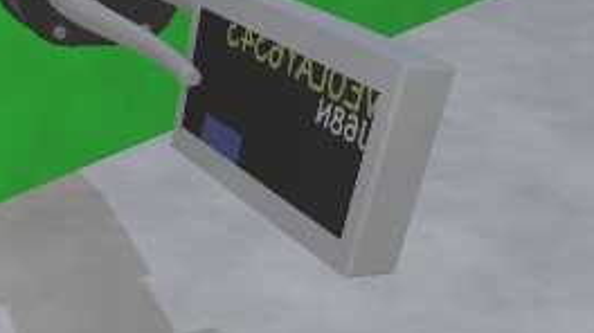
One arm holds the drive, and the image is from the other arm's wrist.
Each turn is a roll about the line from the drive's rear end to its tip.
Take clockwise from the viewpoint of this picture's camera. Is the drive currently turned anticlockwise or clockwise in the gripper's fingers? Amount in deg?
6 deg clockwise

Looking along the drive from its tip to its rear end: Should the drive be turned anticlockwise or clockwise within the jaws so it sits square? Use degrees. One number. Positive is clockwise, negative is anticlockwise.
-6
